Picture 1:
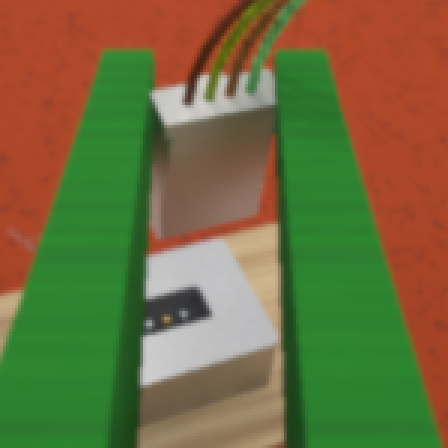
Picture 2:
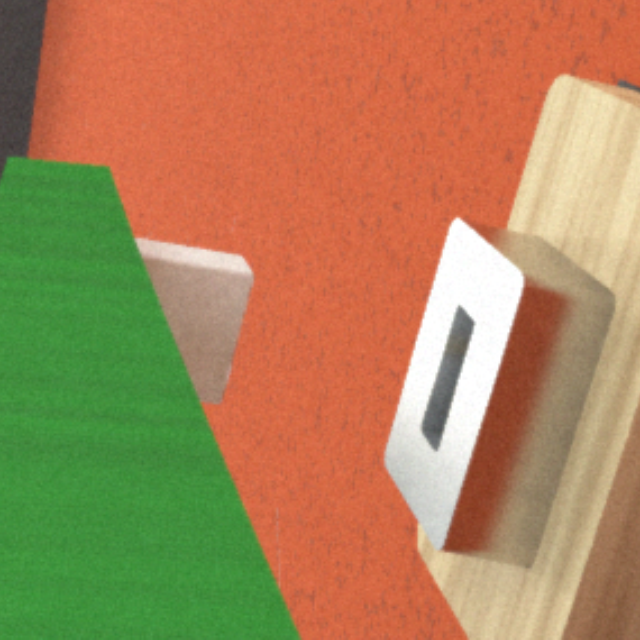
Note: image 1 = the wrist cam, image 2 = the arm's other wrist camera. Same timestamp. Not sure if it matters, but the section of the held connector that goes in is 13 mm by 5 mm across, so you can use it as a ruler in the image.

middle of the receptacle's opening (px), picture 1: (159, 313)
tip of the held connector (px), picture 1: (200, 213)
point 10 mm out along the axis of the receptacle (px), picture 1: (165, 262)
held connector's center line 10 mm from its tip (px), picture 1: (209, 155)
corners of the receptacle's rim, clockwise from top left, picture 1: (103, 310), (197, 284), (214, 316), (118, 344)
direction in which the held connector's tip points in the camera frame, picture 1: [-0.12, 0.80, 0.59]
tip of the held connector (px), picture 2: (233, 330)
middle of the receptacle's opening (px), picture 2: (447, 377)
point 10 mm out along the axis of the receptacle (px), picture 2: (348, 356)
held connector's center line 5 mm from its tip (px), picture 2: (180, 321)
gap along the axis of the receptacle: 23 mm
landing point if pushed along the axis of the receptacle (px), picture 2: (467, 378)
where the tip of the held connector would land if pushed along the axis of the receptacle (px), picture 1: (183, 335)

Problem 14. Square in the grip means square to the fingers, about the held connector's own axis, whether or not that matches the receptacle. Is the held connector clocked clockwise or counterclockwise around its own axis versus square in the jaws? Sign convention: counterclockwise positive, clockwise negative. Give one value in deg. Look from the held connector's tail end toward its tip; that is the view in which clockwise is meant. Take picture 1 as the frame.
+22

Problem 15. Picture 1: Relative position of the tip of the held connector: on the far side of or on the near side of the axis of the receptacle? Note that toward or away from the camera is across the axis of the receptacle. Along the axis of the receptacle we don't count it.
near side

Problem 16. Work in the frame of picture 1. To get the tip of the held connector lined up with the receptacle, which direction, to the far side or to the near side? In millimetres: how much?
3 mm to the far side

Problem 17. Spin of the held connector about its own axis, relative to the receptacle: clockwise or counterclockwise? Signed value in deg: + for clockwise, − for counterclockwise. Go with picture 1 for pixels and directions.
+2

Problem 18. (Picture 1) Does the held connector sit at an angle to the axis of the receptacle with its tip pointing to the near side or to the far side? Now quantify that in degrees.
4° to the far side

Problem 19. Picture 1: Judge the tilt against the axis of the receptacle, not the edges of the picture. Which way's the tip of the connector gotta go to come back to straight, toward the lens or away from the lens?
Toward

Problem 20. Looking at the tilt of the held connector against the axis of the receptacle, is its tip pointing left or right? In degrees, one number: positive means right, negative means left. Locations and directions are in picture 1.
-1

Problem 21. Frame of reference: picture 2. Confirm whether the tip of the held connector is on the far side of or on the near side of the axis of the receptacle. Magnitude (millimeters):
5 mm to the near side

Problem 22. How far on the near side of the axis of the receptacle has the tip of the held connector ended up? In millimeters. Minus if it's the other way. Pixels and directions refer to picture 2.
+5
